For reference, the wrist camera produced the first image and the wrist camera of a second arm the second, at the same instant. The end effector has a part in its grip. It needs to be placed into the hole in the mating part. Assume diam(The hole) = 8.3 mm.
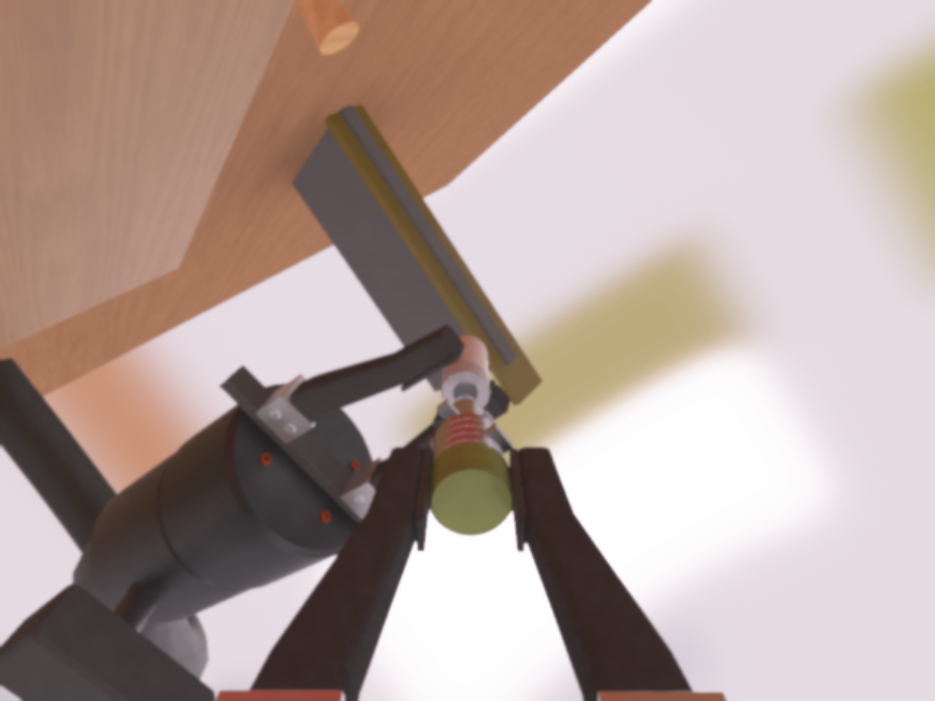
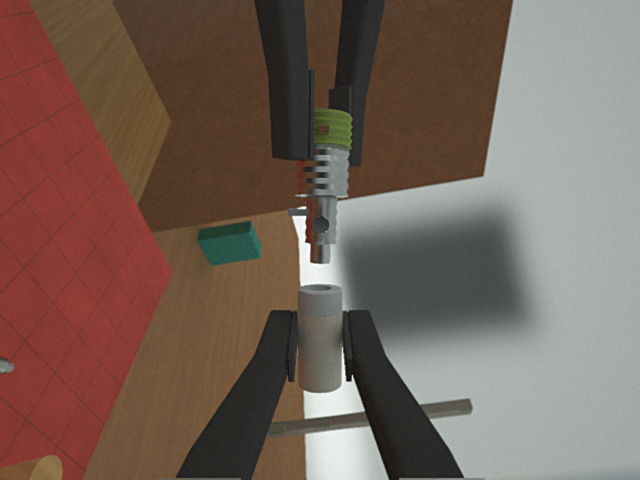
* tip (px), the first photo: [465, 405]
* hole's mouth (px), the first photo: [465, 393]
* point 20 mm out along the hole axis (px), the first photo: [464, 421]
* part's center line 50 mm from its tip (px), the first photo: [471, 501]
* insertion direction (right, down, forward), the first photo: [0.01, -0.35, 0.94]
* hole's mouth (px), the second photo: [319, 288]
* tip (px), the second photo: [319, 263]
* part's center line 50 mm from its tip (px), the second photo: [323, 118]
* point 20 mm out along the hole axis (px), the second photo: [319, 231]
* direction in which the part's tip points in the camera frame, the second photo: [-0.03, 1.00, 0.07]
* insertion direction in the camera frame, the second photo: [0.00, 1.00, 0.10]
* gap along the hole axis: 0.009 m
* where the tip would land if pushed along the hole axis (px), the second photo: [319, 288]
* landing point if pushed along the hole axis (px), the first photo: [465, 393]
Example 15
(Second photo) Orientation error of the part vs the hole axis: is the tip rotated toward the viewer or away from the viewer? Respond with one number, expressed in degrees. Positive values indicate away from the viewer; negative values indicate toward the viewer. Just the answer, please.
-1.7
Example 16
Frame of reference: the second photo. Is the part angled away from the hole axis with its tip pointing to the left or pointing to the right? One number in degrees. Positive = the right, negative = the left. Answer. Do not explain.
-1.5
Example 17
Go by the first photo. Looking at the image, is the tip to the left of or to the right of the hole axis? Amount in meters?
0.000 m
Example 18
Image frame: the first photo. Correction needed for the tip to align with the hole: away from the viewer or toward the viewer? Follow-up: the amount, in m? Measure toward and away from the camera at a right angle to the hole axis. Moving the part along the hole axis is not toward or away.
0.000 m
